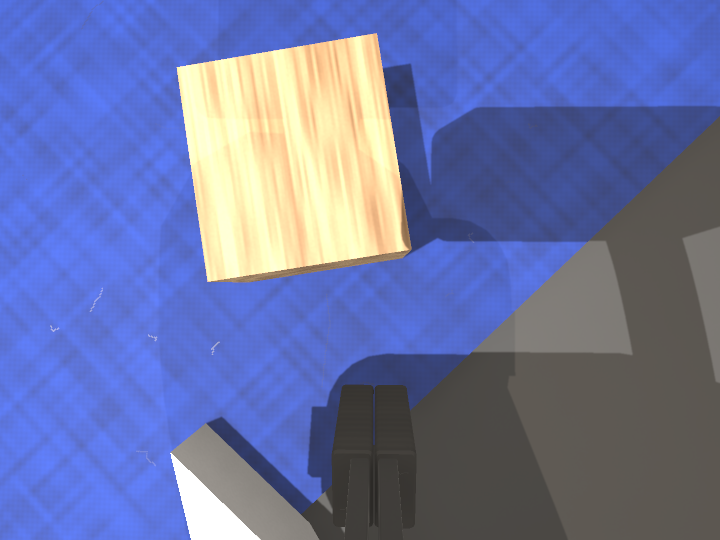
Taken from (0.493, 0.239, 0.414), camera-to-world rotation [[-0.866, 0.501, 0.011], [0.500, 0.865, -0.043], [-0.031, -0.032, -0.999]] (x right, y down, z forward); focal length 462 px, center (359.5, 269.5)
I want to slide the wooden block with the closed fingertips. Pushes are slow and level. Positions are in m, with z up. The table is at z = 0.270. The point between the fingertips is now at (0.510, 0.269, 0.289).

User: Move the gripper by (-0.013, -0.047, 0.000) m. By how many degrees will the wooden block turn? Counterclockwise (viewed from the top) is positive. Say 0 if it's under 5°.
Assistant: 0

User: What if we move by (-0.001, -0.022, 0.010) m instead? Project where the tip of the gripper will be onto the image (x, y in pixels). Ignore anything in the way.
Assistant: (334, 345)

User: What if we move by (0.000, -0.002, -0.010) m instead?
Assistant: (371, 400)

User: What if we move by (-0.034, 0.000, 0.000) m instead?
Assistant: (484, 352)
